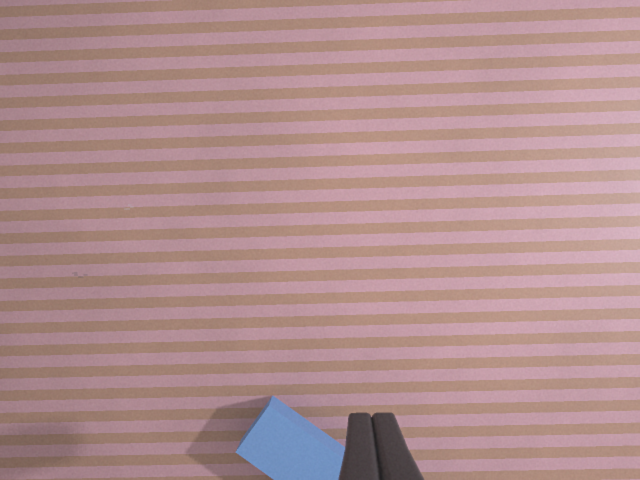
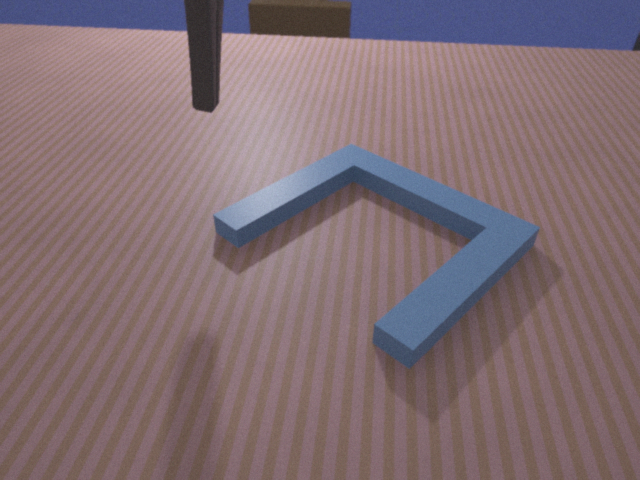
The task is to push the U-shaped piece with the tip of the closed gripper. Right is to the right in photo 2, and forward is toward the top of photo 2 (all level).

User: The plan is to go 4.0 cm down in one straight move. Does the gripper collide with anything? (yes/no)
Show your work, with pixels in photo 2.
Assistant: Path of the gripper's tip: (206, 107) to (214, 168)
Height above the table: 6.3 cm to 2.3 cm
Nothing is in the way.
Answer: no
